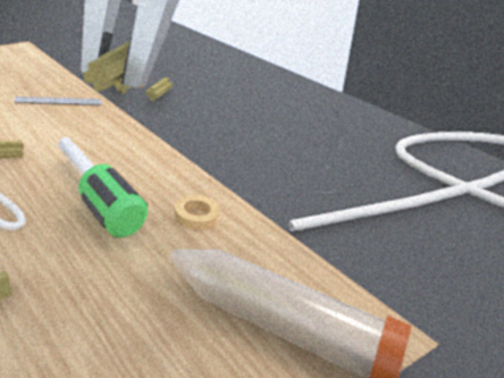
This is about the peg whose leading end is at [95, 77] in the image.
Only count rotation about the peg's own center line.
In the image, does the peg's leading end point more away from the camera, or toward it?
toward

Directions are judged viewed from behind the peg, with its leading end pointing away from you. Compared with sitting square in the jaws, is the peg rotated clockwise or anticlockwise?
clockwise

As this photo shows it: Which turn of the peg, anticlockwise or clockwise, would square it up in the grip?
clockwise

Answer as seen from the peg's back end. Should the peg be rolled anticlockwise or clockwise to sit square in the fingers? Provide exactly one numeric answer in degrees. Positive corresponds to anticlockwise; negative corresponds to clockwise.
15

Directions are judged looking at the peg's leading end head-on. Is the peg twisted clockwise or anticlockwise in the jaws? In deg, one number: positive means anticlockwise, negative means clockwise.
15
